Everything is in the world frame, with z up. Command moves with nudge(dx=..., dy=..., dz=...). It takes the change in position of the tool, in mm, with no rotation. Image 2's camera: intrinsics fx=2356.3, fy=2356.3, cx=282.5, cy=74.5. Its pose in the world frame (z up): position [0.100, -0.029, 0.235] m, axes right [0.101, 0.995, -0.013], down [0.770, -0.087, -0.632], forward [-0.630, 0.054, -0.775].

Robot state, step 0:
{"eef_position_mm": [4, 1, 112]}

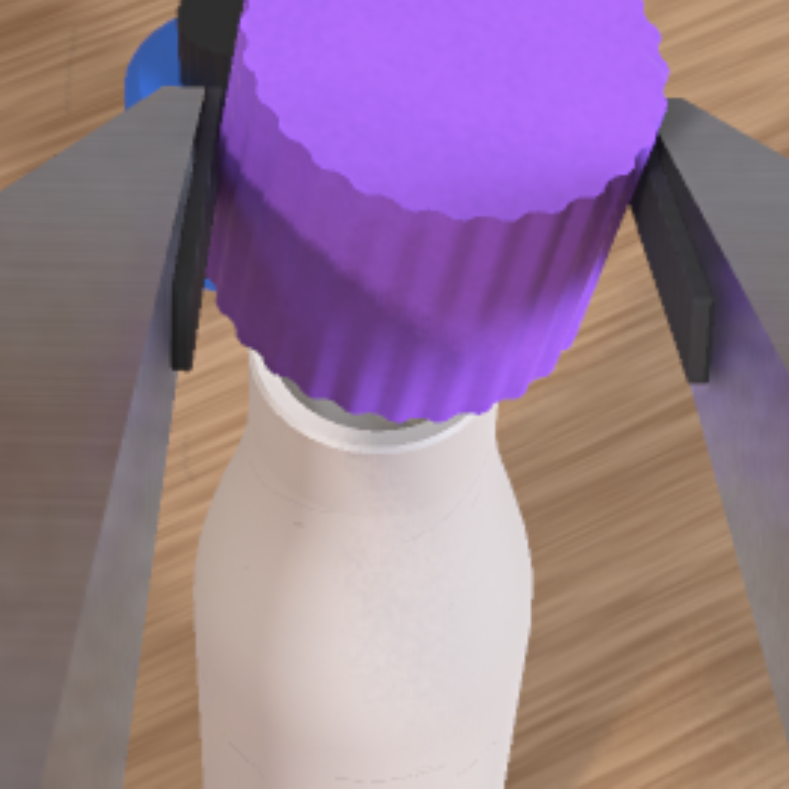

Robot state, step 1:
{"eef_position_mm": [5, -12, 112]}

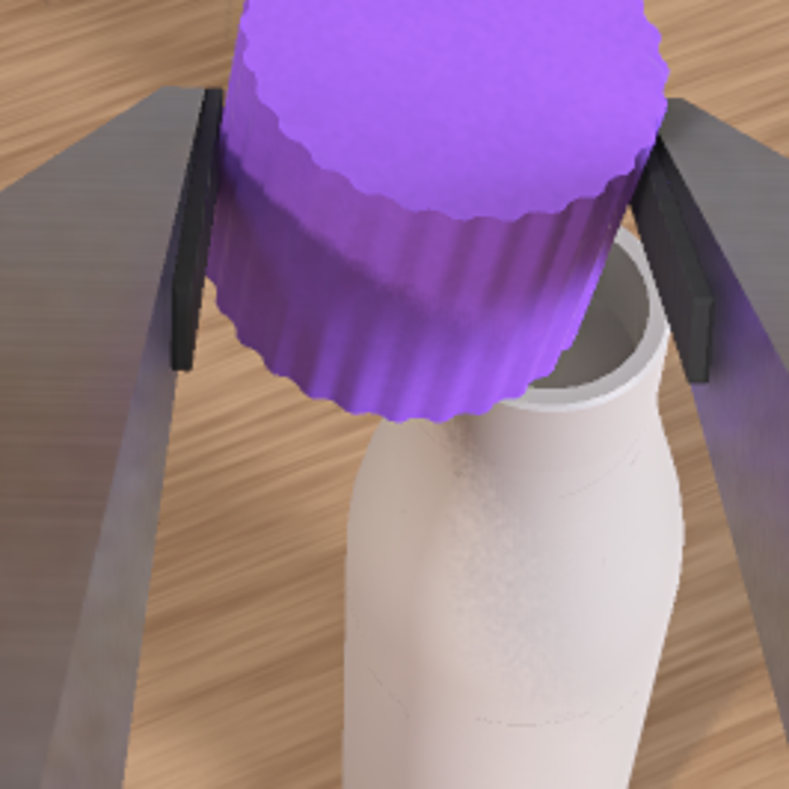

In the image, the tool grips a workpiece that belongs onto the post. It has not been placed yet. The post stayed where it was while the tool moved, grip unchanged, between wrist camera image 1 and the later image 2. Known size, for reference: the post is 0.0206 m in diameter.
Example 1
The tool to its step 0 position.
nudge(dx=-1, dy=13, dz=0)
